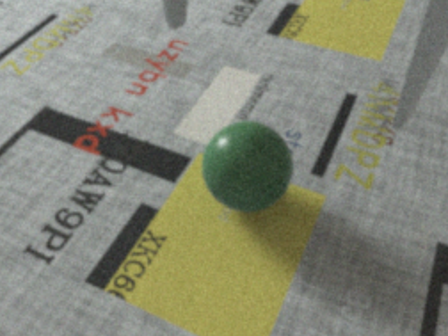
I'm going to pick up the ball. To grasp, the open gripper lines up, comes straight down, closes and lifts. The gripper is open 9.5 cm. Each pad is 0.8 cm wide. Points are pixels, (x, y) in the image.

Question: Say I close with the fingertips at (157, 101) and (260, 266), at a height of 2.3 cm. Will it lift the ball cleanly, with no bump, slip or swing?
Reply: No.
